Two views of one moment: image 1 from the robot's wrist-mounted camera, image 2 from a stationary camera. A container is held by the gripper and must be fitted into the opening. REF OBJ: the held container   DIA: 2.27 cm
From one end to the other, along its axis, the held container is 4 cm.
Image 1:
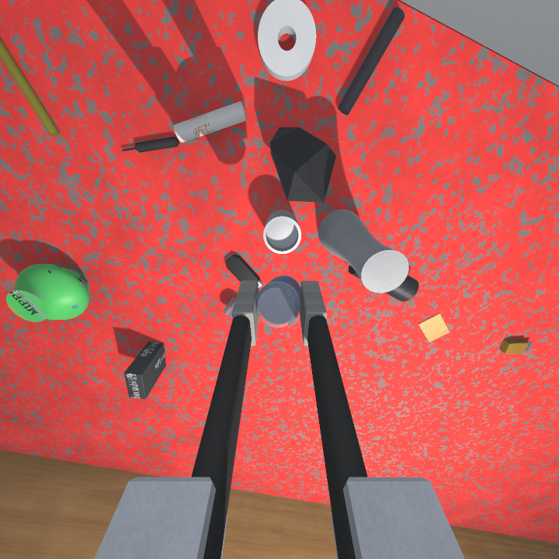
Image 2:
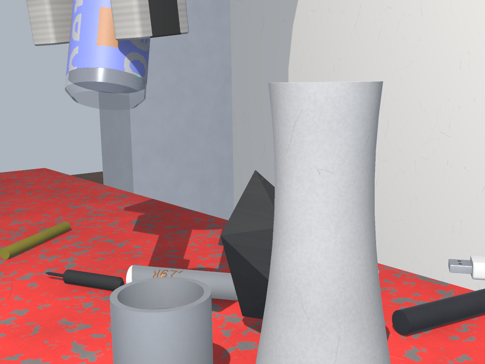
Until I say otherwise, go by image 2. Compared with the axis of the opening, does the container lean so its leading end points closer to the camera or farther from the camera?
closer
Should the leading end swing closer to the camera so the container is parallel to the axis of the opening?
no
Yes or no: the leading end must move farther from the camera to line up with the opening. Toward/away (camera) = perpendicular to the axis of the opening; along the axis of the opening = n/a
yes
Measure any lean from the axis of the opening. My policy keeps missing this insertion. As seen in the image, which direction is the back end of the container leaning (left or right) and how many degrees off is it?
Right, 7 degrees
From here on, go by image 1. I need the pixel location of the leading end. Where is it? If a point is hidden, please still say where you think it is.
[284, 291]
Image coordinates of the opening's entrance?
[282, 235]
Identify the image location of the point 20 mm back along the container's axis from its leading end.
[280, 298]
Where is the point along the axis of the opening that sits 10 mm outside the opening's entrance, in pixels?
[282, 238]
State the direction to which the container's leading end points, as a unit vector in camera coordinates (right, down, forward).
[0.12, -0.12, 0.98]
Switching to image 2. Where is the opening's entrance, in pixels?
[161, 293]
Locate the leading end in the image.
[105, 101]
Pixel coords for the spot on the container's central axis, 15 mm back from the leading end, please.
[109, 51]
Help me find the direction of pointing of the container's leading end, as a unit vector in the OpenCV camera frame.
[-0.05, 0.99, -0.16]
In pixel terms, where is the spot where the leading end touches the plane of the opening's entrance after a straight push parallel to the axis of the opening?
[116, 315]
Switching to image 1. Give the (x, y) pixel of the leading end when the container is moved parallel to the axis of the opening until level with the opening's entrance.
[283, 258]
